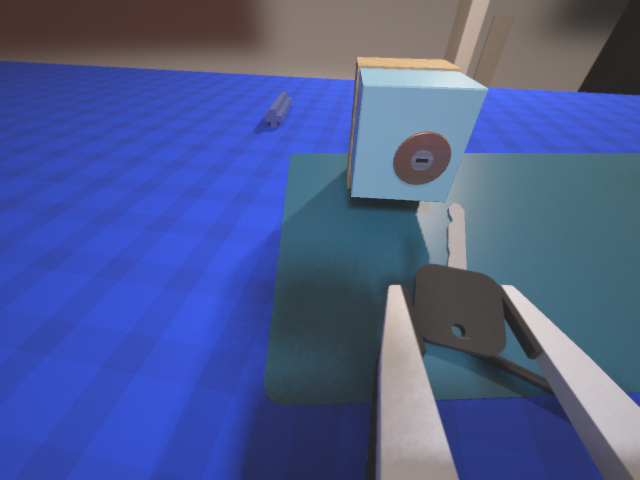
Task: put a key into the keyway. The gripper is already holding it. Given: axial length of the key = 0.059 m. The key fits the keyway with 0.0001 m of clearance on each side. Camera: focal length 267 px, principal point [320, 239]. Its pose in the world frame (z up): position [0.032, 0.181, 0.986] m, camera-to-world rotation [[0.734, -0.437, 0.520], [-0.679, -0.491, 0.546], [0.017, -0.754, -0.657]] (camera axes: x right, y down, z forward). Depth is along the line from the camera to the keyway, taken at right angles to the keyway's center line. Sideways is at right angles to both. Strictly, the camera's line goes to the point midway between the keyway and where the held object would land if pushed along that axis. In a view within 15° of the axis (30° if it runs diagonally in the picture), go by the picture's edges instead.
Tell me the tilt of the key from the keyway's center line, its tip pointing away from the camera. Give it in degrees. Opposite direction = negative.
-7
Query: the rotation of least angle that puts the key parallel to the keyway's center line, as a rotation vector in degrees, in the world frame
[-11, 12, 10]
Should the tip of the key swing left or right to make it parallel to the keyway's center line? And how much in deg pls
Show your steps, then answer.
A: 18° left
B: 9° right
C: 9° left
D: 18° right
Tip at [454, 204]
50 mm back along its center line: [456, 321]
If it were straight, that would be at [509, 305]
The difference has a component of 56.2 px left
At about 3.7 px/mm, that's 56.2 / 3.7 = 15.2 mm
Its back end leans asin(15.2 / 50) = 18° that way, so its tip points right
So: A
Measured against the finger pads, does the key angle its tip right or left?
right
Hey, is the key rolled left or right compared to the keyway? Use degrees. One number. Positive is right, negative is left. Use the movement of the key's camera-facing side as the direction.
0
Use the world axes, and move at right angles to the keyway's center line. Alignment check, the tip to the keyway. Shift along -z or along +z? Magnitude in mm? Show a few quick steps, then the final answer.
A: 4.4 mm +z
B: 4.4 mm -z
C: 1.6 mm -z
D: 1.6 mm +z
Move right ≈ -4.1 mm, along [0.54, -0.58, 0.61]
Move farther from the camera ≈ 2.4 mm, along [0.41, -0.45, -0.79]
z: -4.1 × 0.61 + 2.4 × -0.79 = -4.4 mm
So: B
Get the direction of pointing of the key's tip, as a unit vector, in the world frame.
[0.81, 0.51, 0.27]
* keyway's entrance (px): [421, 160]
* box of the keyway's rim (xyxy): [415, 158, 428, 162]
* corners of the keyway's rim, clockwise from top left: [416, 158], [428, 159], [427, 162], [415, 162]
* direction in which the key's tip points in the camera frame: [0.25, -0.81, 0.53]
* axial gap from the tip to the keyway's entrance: 52.1 mm
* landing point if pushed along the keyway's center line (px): [427, 153]
